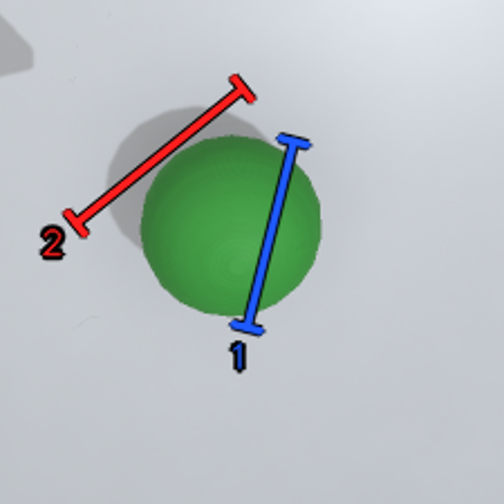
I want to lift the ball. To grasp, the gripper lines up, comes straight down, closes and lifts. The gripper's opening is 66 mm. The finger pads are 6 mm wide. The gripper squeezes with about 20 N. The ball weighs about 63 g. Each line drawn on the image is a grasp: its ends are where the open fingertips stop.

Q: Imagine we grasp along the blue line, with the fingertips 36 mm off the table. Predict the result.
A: It's held firmly, and lifts cleanly.
